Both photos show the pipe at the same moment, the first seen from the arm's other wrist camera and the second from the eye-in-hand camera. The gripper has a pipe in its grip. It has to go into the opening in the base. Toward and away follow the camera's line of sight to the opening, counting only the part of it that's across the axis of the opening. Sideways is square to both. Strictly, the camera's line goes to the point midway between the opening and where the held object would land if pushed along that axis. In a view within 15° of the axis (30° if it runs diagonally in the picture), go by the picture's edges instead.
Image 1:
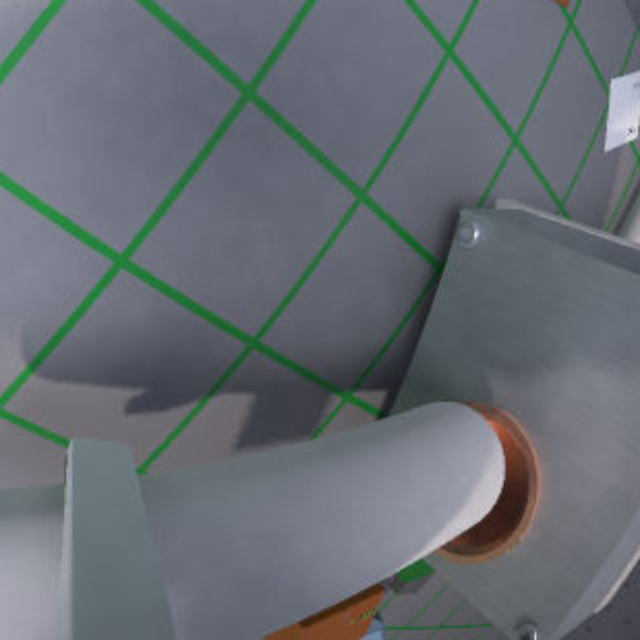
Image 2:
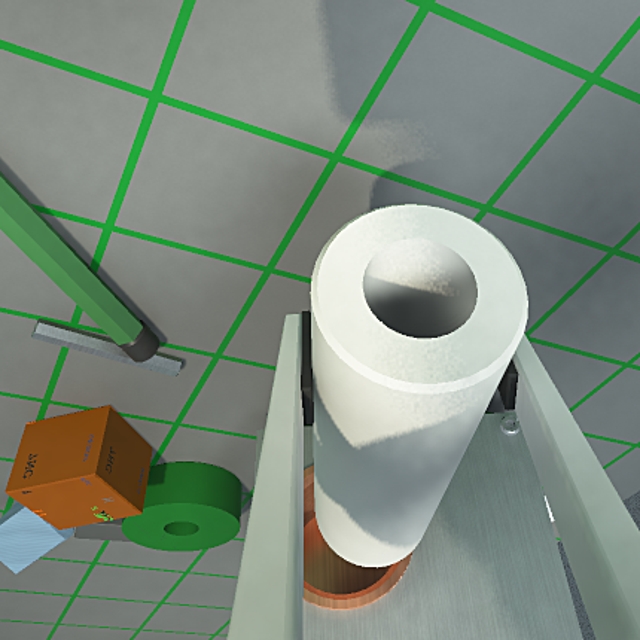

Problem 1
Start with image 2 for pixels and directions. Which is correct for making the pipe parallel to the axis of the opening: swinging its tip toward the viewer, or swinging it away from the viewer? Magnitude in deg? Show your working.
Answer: If it were straight, the pipe would be seen about 23° from end-on
It's seen about 15° from end-on
Its tail end leans 23 - 15 = 8° toward the viewer, so its tip points away from the viewer
=> 8° toward
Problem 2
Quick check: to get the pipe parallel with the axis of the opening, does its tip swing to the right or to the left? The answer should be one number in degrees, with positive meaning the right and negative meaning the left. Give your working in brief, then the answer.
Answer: Tip at (372, 503)
50 mm back along its center line: (384, 446)
If it were straight, that would be at (372, 415)
The difference has a component of 10.1 px to the right
At about 4.06 px/mm, that's 10.1 / 4.06 = 2.5 mm
Its tail end leans asin(2.5 / 50) = 3° that way, so its tip points to the left
=> +3
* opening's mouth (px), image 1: (465, 485)
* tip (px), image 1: (441, 468)
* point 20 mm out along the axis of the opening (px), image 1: (413, 503)
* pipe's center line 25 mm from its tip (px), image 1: (380, 497)
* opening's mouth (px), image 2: (342, 527)
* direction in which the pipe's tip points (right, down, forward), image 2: [-0.04, 0.62, 0.78]
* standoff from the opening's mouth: 15.3 mm
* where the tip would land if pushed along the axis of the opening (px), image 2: (372, 524)
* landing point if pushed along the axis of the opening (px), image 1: (479, 455)
